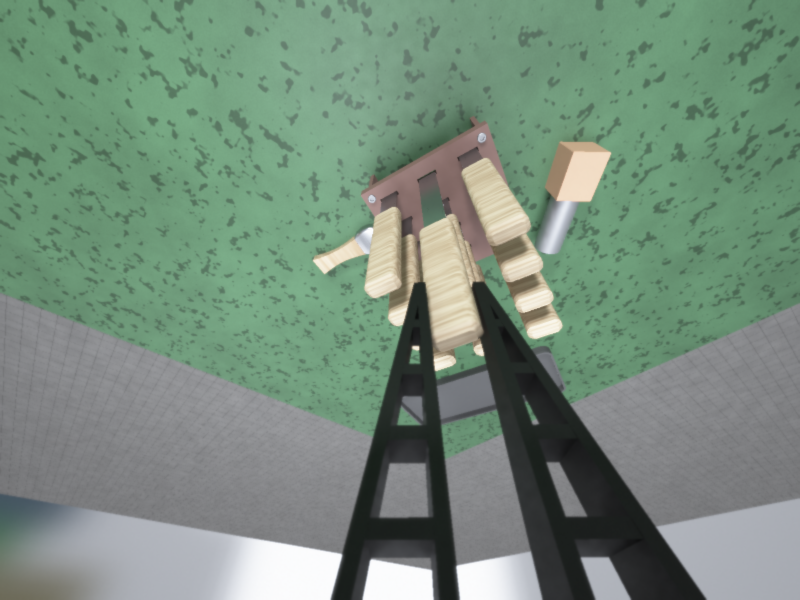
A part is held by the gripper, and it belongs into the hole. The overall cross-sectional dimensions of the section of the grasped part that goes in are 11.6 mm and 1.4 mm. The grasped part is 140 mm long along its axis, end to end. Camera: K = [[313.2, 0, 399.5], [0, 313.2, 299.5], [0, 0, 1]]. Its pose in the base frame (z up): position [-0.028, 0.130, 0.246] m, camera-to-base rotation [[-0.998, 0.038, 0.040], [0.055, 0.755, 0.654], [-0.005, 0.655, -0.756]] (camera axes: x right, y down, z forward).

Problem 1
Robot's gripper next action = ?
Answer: It's lined up and straight, so slide it straight in.
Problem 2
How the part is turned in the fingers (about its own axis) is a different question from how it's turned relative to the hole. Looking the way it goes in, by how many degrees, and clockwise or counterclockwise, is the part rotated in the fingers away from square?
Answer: It's rotated 28° counterclockwise away from square.
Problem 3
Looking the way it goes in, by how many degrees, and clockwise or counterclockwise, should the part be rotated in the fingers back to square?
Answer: It should be rotated 28° clockwise back to square.
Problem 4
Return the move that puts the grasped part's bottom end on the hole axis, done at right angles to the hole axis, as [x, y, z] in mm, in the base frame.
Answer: [-0.1, 0.1, 0.0]
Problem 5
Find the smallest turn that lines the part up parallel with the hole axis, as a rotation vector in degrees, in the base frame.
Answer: [0, 0, 0]
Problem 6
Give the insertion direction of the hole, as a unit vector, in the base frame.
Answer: [0.00, 0.00, -1.00]
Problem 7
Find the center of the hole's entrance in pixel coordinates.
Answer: [426, 176]
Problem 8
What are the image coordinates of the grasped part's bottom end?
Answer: [426, 176]
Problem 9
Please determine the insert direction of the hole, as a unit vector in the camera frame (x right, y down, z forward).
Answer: [0.01, -0.65, 0.76]
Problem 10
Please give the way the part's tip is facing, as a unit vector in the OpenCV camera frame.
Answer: [0.00, -0.65, 0.76]
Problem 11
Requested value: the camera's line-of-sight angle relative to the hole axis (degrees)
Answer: 20°
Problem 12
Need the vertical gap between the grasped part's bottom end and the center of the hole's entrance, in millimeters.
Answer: 0 mm
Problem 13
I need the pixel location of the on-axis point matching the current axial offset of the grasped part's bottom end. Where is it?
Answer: [427, 176]
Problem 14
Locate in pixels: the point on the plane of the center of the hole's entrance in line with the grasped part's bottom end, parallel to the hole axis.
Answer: [426, 176]
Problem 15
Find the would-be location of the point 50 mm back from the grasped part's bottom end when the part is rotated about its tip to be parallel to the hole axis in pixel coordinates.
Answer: [432, 210]
